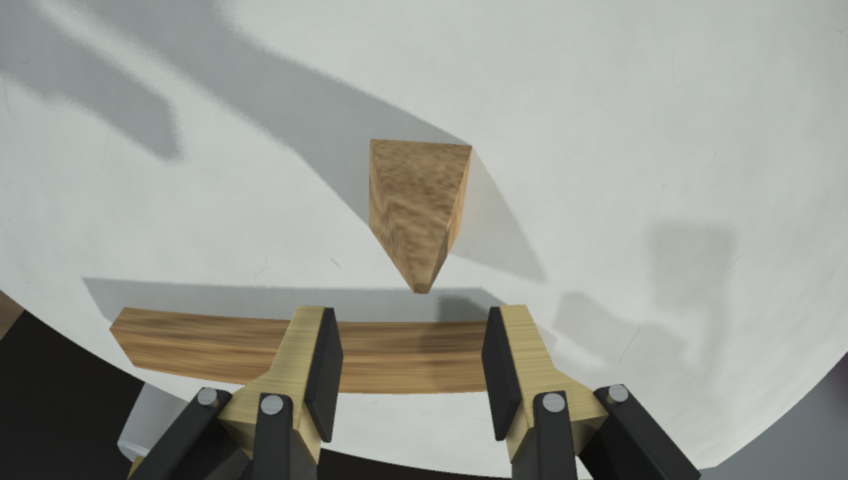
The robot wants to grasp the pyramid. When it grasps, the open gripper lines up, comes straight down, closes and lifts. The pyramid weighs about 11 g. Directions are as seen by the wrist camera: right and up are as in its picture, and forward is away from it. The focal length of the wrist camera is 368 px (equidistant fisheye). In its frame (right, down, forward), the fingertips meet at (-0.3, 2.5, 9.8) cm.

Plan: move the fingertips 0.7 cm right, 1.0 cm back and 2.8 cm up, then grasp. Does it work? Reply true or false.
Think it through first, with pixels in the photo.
Open fingertips: (357, 230) and (522, 230)
Their height above the table: 3.5 cm
Way in: clear.
The fingers overlap it by 1.5 cm from their tips.
Width at the pads: 1.0 cm
Once gripped, the pads press on it about 15° from head-on.
Weight: about 11 g
Center of mass: (418, 207), 0.1 cm horizontally from the middle of where it's gripped
The pads can hold that.
Answer: true

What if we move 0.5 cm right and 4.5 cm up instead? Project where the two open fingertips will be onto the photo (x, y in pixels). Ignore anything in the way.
(357, 169) and (503, 169)

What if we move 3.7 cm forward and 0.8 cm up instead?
(361, 287) and (469, 287)

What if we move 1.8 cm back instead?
(322, 351) and (497, 350)
